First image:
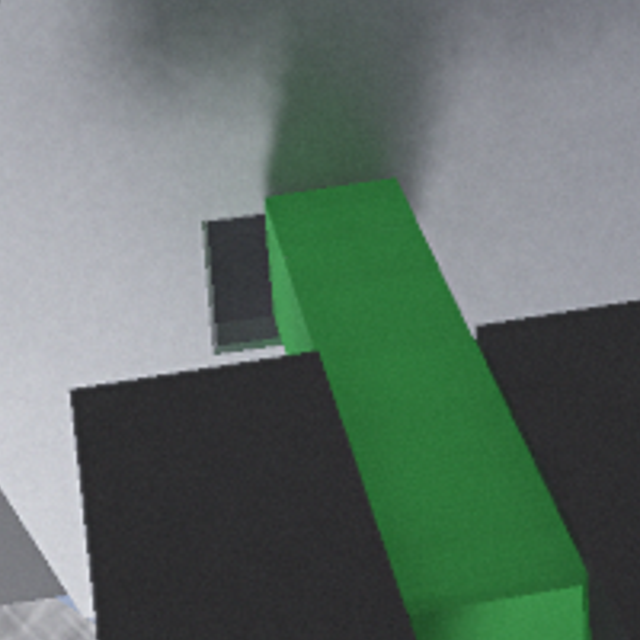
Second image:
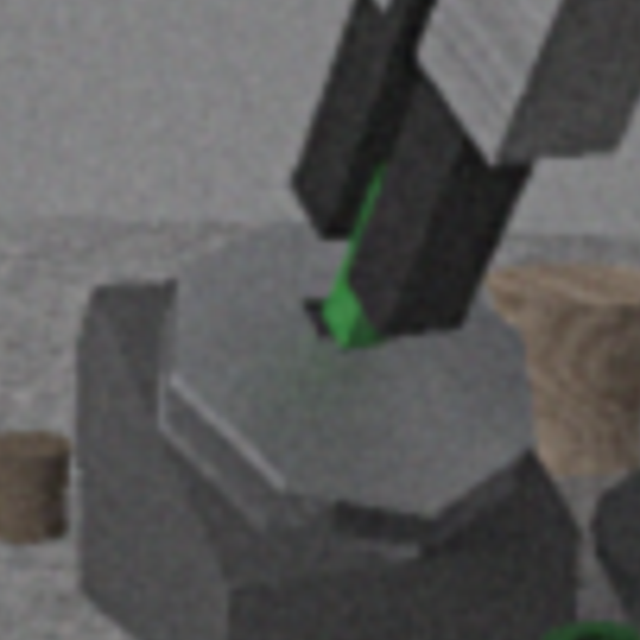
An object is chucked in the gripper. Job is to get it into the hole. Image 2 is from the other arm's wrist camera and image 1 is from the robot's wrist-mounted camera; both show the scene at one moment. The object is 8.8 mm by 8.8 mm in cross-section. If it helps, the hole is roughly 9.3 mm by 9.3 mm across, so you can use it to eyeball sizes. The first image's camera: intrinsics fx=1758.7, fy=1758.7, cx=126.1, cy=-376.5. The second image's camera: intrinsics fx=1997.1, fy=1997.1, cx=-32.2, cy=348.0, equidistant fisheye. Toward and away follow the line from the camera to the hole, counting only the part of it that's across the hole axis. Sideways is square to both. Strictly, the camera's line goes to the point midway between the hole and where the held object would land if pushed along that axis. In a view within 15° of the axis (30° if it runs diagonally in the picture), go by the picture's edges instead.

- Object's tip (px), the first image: [333, 244]
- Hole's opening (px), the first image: [282, 278]
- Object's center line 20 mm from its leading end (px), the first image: [412, 447]
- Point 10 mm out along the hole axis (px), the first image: [313, 373]
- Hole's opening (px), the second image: [335, 317]
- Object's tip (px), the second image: [354, 330]
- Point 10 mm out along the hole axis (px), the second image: [351, 276]
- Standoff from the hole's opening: 0.1 mm
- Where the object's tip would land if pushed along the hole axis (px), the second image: [353, 331]
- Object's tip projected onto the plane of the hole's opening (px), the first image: [333, 243]
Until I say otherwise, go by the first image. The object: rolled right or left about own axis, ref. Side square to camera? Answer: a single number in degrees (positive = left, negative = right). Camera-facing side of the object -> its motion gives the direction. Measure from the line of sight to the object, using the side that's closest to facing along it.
-15
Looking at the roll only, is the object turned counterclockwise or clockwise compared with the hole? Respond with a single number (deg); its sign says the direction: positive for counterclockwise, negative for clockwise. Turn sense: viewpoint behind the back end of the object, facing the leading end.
1
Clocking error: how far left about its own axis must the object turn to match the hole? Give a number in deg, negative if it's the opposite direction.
-1
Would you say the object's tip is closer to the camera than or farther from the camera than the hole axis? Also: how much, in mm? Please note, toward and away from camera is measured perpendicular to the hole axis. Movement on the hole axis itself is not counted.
1.1 mm closer
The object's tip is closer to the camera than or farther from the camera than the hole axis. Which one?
Closer
